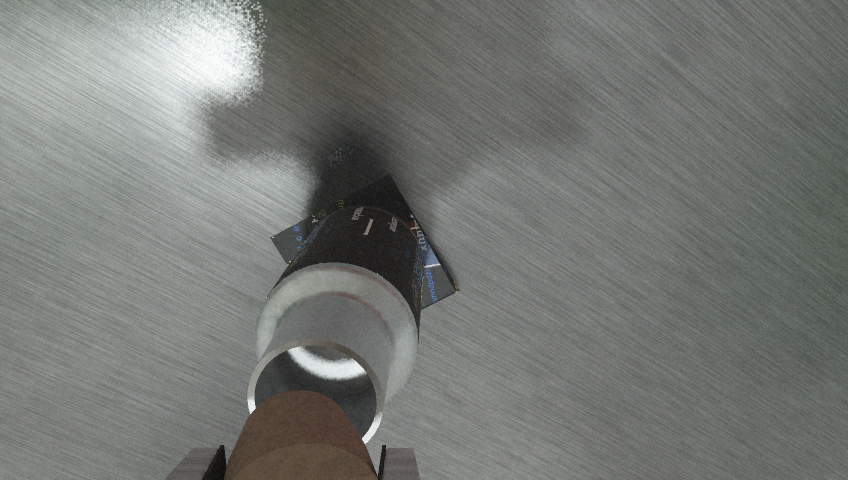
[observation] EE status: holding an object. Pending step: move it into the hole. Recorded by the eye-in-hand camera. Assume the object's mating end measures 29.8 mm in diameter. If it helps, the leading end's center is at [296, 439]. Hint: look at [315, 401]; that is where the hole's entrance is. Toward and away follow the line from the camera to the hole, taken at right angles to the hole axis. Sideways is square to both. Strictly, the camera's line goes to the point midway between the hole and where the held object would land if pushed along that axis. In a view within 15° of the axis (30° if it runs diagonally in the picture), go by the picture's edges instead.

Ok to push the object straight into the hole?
Not yet. Swing the object's tail end 13 deg left and 6 deg farther from the camera, pivoting on its leading end. Move the object 1.2 mm right and 2.0 mm closer to the camera. Then push it straight in.
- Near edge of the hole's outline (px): [334, 349]
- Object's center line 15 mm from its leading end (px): [299, 478]
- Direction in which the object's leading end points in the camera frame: [-0.22, -0.25, 0.94]
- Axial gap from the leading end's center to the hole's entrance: 14.2 mm
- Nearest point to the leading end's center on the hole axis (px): [304, 433]
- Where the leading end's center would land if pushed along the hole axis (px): [308, 406]
